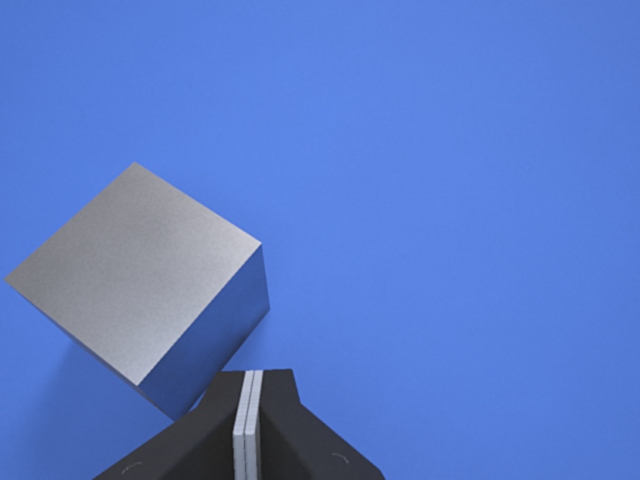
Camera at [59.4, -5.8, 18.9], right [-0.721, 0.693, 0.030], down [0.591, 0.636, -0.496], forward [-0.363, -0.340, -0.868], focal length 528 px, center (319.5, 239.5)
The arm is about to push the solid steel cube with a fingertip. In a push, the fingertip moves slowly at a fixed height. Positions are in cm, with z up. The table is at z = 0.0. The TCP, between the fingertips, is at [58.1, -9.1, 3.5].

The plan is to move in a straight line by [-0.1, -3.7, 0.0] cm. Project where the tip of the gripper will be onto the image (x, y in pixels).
[179, 317]

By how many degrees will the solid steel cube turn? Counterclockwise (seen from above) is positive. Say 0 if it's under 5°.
0

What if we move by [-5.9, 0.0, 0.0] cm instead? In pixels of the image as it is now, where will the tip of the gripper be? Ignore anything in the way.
[395, 280]

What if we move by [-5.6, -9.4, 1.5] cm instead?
[201, 93]

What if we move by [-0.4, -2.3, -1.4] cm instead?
[223, 358]

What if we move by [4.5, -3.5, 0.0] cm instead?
[47, 430]

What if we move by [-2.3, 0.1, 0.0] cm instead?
[317, 356]
